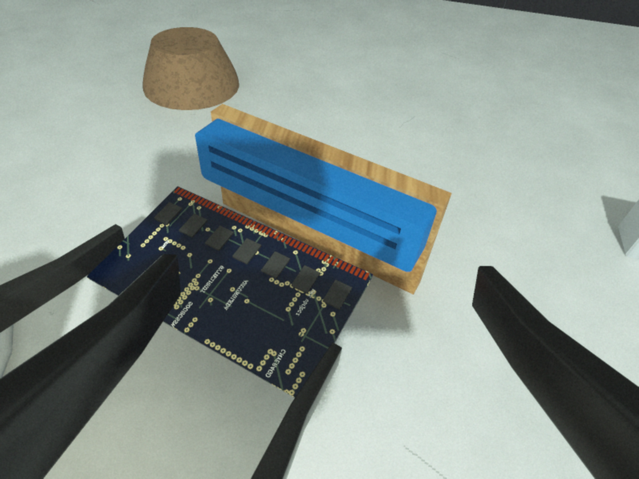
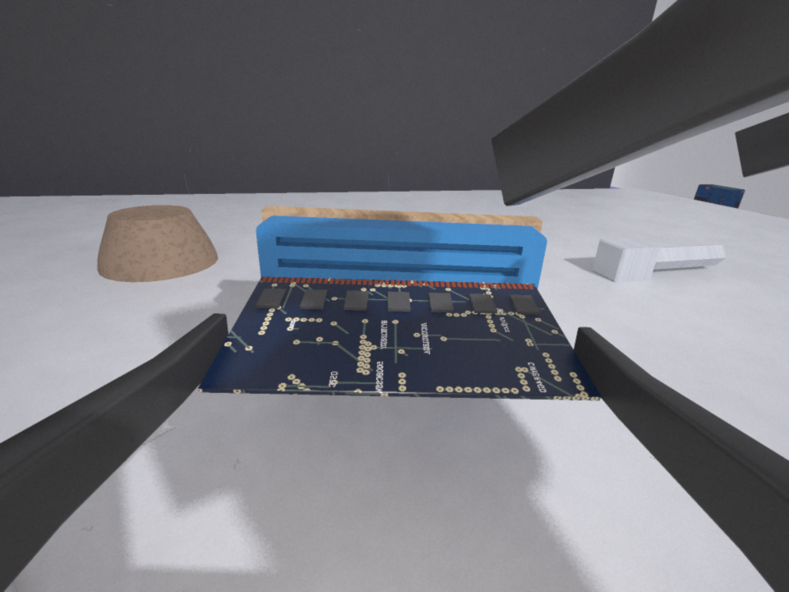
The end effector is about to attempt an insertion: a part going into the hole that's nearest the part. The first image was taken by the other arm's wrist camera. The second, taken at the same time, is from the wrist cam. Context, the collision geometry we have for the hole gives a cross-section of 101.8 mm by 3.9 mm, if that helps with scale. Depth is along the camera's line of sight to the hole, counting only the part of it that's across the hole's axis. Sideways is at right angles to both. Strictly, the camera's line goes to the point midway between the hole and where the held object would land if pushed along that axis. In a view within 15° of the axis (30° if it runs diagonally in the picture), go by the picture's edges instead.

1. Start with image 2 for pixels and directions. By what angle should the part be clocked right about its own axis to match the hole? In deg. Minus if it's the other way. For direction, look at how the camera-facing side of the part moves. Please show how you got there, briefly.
Across its leading end, its midline runs from (269, 278) to (526, 285)
Matched to the hole, that would run from (269, 278) to (526, 285)
So it's rolled about 0°
Final answer: 0

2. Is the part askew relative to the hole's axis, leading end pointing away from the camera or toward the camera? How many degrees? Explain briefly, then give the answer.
If it were straight, the part would be seen about 22° from end-on
It's seen about 30° from end-on
Its back end leans 30 - 22 = 8° away from the camera, so its leading end points toward the camera
Final answer: 8 deg toward

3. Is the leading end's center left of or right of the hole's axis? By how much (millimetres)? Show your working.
Leading end at (398, 281), hole at (398, 267)
Gap along the axis ≈ 23.2 mm
Pushed straight in, it lands at (399, 261)
Its miss has a component of 0.7 px right
Scale that way ≈ 2.38 px/mm
Offset = 0.7 / 2.38 = 0.3 mm
Final answer: 0.3 mm right

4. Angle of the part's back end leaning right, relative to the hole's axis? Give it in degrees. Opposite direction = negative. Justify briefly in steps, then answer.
Leading end at (398, 281)
50 mm back along its center line: (401, 378)
If it were straight, that would be at (397, 356)
The difference has a component of 4.0 px right
At about 3.91 px/mm, that's 4.0 / 3.91 = 1.0 mm
Its back end leans asin(1.0 / 50) = 1° that way, so its leading end points left
Final answer: +1

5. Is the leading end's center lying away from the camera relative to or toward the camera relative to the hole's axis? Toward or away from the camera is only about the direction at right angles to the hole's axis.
Toward

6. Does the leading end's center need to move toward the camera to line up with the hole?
No
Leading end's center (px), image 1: (268, 227)
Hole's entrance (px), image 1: (296, 202)
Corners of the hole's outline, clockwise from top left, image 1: (211, 161), (395, 243), (394, 249), (212, 167)
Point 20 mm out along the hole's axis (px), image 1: (272, 227)
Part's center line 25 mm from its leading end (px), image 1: (233, 270)
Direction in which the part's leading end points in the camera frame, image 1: [0.49, -0.70, 0.52]
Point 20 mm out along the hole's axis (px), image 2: (398, 285)
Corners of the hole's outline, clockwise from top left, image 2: (278, 258), (518, 268), (516, 276), (279, 267)
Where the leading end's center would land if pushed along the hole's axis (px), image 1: (297, 197)

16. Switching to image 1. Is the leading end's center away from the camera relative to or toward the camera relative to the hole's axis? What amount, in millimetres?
2.6 mm toward

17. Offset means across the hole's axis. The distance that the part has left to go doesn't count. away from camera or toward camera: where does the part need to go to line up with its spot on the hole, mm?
away from camera, 2.6 mm
